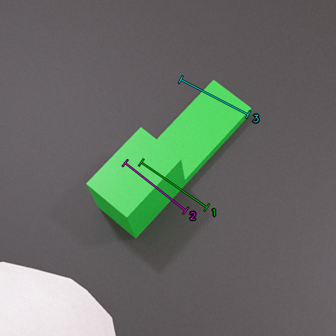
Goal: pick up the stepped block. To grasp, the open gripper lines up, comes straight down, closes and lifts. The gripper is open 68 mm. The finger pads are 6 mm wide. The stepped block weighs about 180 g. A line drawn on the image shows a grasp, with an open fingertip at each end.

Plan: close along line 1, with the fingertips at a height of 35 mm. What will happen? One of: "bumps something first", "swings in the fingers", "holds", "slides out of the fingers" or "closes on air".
bumps something first
